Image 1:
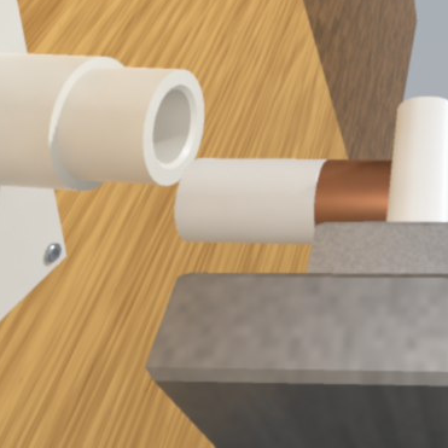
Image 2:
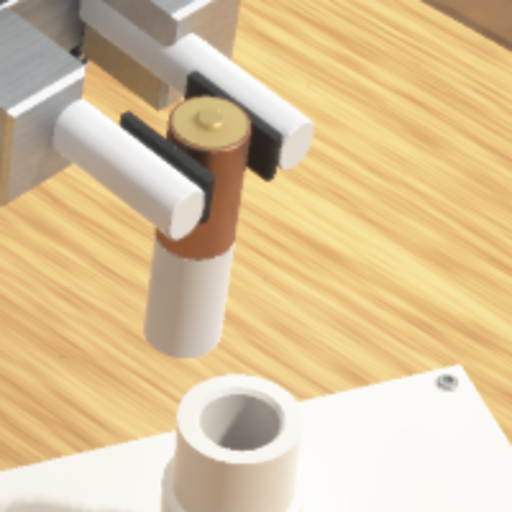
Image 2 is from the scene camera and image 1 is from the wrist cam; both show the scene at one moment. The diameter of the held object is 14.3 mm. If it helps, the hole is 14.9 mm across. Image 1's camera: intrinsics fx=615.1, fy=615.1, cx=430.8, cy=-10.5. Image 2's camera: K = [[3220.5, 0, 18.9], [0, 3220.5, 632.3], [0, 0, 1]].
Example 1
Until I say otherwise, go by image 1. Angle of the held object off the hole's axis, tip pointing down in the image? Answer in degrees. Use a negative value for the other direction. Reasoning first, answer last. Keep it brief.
Tip at x=193, y=199
30 mm back along its center line: x=355, y=201
If it were straight, that would be at x=354, y=209
The difference has a component of 8.3 px up in the image
At about 6.04 px/mm, that's 8.3 / 6.04 = 1.4 mm
Its back end leans asin(1.4 / 30) = 3° that way, so its tip points down in the image
Answer: 3
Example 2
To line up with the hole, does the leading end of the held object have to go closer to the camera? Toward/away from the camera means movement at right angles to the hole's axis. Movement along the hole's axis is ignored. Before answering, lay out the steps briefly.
Image 1: tip at x=193, y=199, hole at x=176, y=126
Image 2: tip at x=181, y=332, hole at x=240, y=418
Let g be the gap along the axis, d the offset away from image 1's camera, and s the offset downward in image 1
s ≈ 13.2 mm
In image 1 it looks 4.5 mm out along the axis: 0.88 g + 0.48 d - 0.03 s = 4.5
In image 2 it looks 14.7 mm out along the axis: 0.72 g - 0.69 d + 0.08 s = 14.7
Solving: g = 10.4 mm, d = -8.9 mm
Answer: No
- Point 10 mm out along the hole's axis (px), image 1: x=223, y=128
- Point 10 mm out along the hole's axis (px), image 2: x=243, y=379
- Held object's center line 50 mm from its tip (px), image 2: x=210, y=122
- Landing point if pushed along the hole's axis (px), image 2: x=178, y=374
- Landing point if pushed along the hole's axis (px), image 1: x=139, y=195
